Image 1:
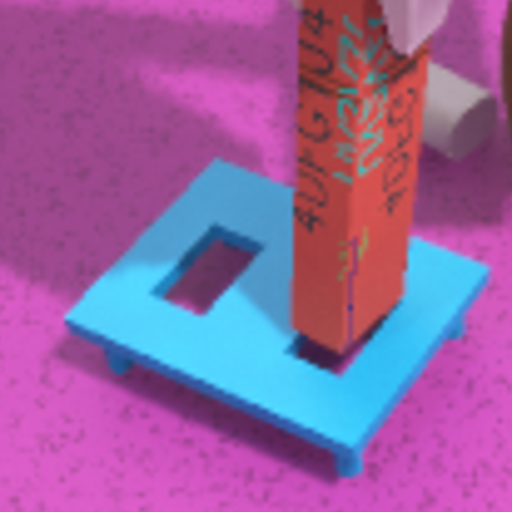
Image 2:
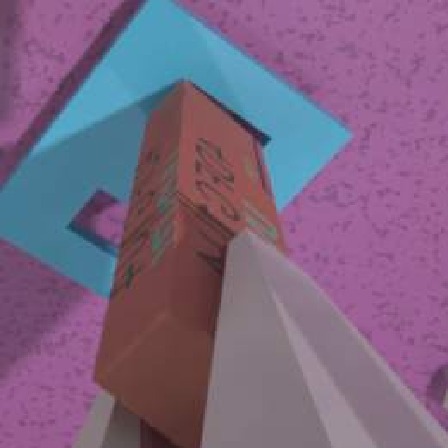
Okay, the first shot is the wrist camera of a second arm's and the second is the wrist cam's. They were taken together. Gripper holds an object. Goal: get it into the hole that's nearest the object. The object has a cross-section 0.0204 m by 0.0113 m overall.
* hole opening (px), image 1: (343, 326)
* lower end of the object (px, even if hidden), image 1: (348, 312)
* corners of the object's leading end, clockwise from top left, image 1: (294, 328), (355, 274), (400, 297), (340, 353)
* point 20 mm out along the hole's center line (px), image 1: (334, 251)
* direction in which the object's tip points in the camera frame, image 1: [-0.12, 0.65, 0.75]
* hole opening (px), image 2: (211, 132)
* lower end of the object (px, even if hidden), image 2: (203, 130)
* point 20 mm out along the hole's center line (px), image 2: (220, 181)
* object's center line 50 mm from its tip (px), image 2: (207, 250)
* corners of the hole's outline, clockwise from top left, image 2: (188, 79), (272, 138), (232, 181), (150, 125)
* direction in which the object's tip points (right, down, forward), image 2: [0.08, -0.29, 0.95]
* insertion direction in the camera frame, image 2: [0.01, -0.41, 0.91]
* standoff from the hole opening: 2 mm
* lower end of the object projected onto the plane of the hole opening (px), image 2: (203, 126)
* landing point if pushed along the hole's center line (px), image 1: (348, 318)

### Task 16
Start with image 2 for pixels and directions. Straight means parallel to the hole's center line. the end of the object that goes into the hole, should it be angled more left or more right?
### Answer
left

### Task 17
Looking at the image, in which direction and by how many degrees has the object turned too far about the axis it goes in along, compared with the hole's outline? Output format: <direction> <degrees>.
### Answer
clockwise 4

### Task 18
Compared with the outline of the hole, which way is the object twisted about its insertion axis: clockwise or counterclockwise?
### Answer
It's twisted clockwise.

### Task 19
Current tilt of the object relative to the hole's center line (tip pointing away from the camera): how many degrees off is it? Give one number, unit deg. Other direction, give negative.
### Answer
8

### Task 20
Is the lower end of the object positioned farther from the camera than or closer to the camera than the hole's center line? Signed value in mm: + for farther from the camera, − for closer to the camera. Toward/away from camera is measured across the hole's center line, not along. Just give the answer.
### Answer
-2

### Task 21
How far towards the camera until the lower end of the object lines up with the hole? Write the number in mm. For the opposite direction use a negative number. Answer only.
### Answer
-2
